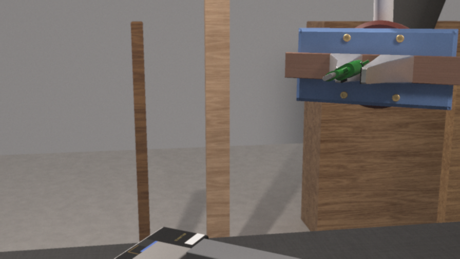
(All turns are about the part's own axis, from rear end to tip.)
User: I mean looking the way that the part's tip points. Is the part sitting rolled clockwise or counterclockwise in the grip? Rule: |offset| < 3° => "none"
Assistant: clockwise
